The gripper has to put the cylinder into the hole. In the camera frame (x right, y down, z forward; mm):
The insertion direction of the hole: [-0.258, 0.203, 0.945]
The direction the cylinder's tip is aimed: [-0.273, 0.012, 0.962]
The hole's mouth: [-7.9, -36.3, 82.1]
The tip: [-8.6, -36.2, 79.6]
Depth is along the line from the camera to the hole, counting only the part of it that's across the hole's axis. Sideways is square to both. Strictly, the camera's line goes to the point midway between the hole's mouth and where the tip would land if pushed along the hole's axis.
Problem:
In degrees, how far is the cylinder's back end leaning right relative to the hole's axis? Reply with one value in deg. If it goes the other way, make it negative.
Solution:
3

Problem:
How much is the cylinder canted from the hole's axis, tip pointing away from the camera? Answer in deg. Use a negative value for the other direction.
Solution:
11

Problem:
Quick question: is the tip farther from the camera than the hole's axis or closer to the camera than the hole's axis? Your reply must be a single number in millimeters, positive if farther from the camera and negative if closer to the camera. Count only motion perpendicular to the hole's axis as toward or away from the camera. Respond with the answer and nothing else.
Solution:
-0.9

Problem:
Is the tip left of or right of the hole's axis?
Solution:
Left
